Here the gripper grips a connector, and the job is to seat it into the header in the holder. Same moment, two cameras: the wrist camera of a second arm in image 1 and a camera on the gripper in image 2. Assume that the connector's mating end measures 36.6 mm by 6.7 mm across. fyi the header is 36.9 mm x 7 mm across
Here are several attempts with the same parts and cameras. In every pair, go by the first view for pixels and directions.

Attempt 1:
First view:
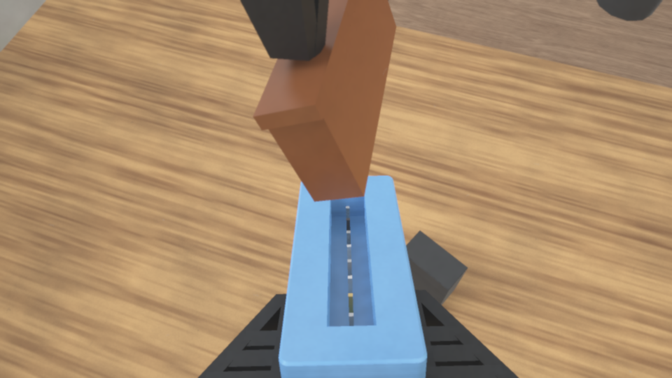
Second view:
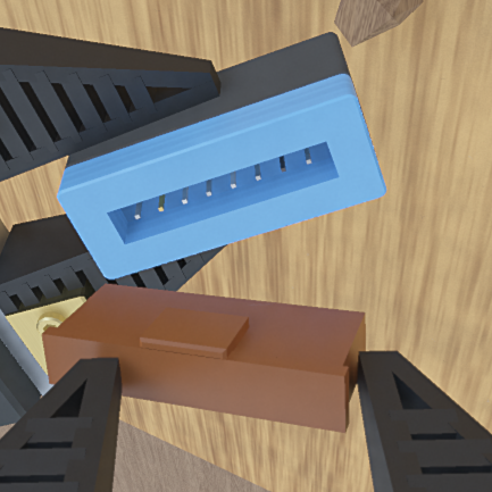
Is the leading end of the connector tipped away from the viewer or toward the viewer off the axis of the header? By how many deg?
Away, 16°
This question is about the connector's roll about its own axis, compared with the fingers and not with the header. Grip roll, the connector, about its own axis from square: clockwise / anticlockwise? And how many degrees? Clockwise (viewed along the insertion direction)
Anticlockwise, 2°
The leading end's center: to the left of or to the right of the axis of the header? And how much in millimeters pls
Right, 2.5 mm
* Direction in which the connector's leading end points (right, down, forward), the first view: [0.37, 0.64, 0.68]

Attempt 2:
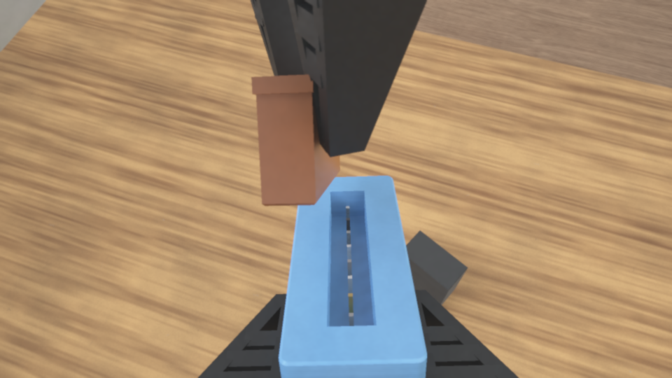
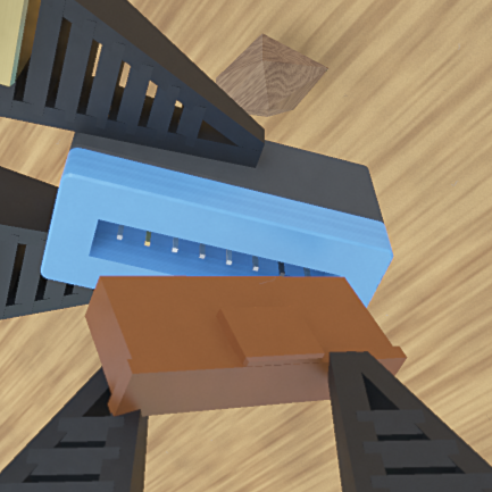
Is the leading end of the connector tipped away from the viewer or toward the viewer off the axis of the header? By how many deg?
Toward, 22°
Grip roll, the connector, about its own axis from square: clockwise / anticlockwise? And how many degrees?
Clockwise, 24°
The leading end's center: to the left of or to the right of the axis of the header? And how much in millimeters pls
Left, 5.9 mm
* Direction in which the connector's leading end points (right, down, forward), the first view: [0.03, 0.99, 0.14]

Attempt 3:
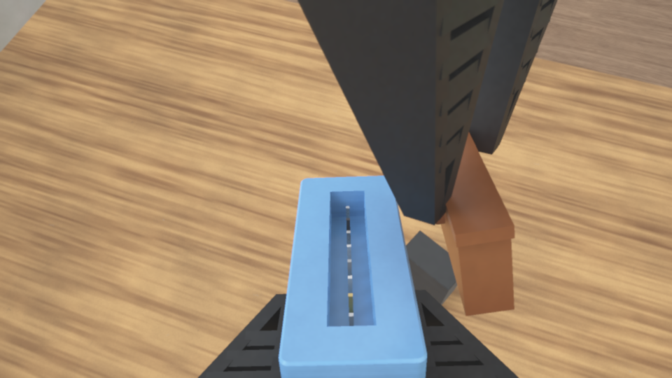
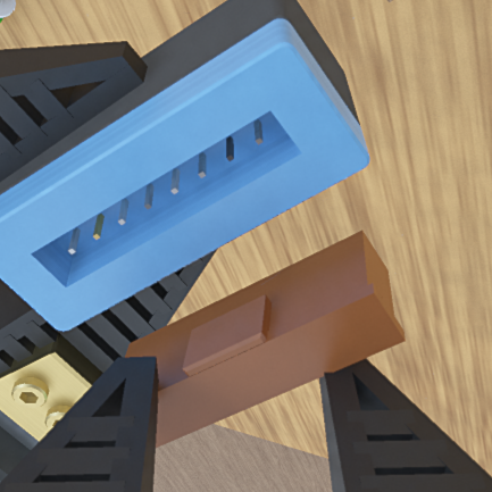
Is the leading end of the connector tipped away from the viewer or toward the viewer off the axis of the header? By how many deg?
Away, 2°
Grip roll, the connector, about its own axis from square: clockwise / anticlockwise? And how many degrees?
Anticlockwise, 31°
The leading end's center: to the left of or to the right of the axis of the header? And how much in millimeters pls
Right, 19.5 mm
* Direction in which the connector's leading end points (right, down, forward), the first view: [0.21, 0.83, 0.51]

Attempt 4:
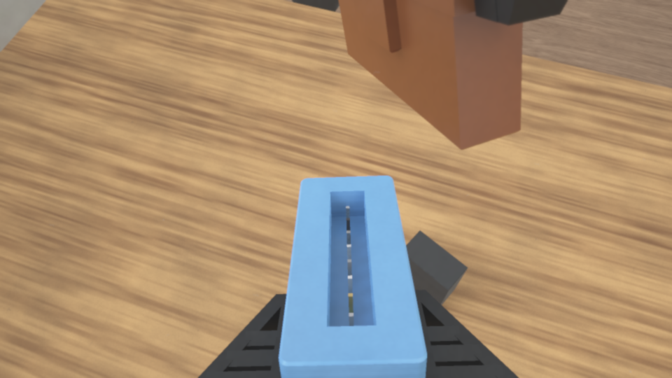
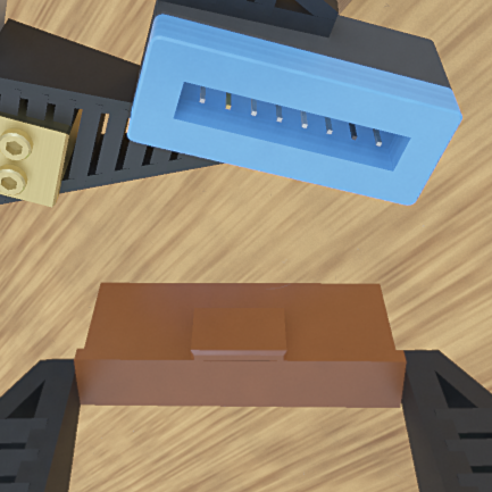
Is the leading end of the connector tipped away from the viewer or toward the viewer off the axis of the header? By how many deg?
Away, 3°
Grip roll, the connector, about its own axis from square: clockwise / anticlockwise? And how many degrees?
Clockwise, 1°
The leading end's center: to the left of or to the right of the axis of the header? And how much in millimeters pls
Right, 9.7 mm
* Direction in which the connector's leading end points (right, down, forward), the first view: [0.18, 0.82, 0.54]

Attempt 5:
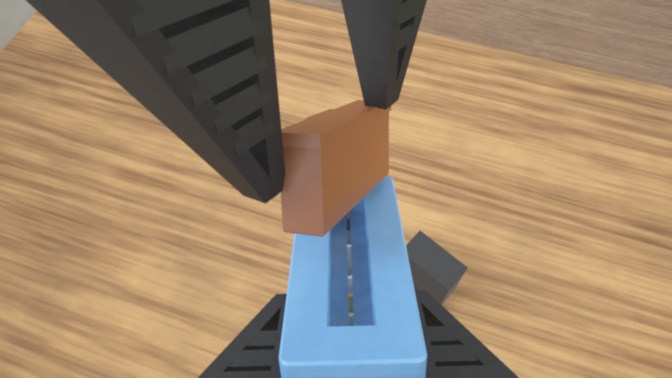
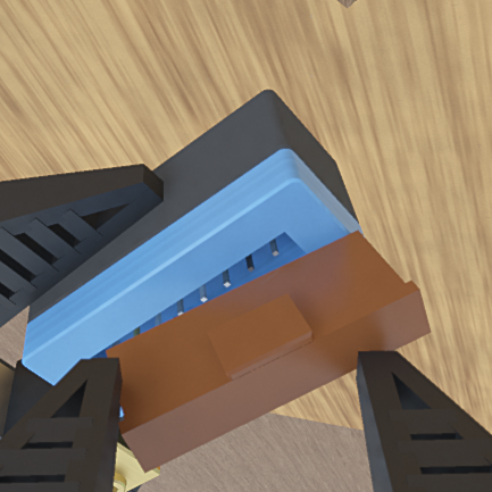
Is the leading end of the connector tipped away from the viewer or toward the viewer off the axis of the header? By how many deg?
Toward, 14°
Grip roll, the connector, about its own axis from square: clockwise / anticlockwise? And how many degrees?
Anticlockwise, 17°
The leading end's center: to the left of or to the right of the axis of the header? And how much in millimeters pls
Left, 0.5 mm
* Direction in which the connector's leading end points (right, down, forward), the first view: [0.03, 0.96, 0.29]
